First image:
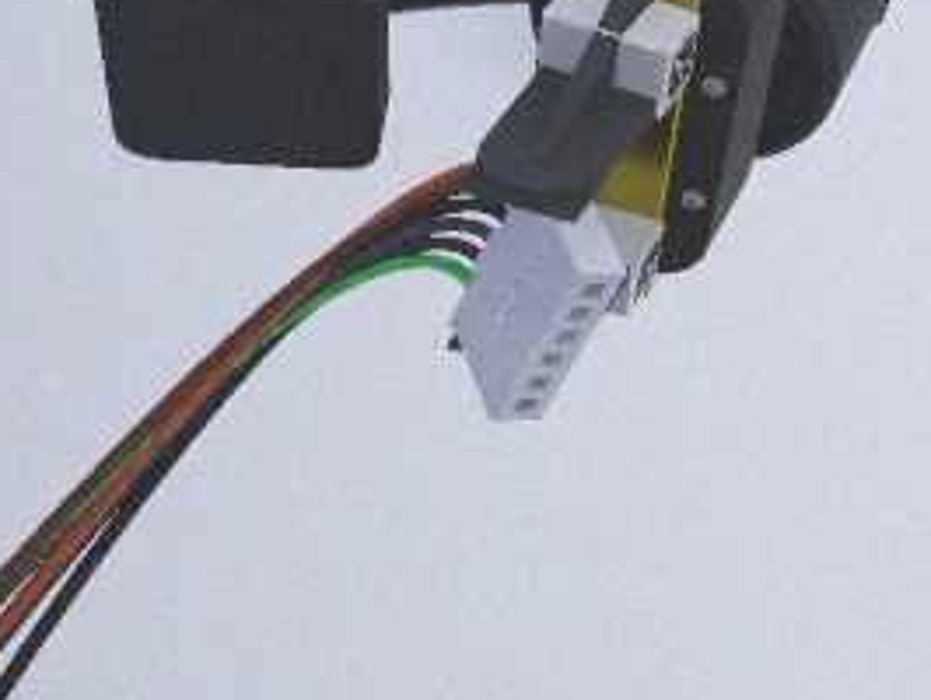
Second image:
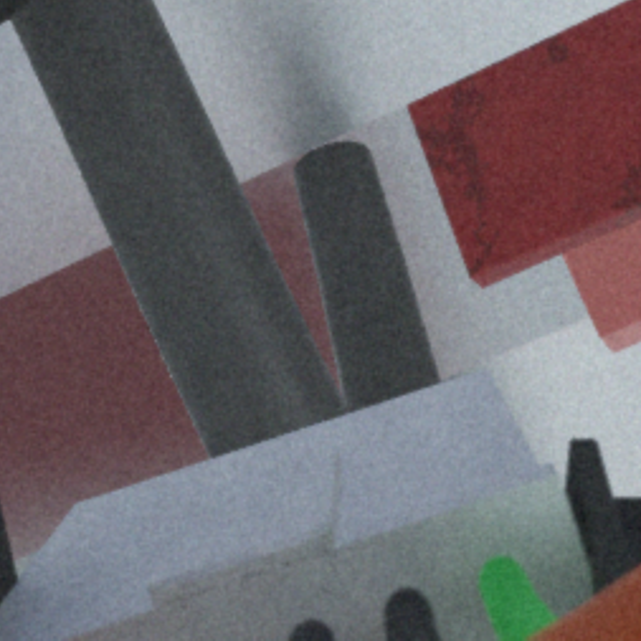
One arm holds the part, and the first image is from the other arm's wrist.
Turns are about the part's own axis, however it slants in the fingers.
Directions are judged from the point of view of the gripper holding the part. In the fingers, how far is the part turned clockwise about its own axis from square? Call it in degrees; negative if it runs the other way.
-17
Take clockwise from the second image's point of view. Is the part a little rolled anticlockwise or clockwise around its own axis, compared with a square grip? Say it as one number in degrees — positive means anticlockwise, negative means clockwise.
17
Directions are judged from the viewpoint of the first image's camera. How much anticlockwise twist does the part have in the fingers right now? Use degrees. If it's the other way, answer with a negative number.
-17
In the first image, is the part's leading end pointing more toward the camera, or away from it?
toward
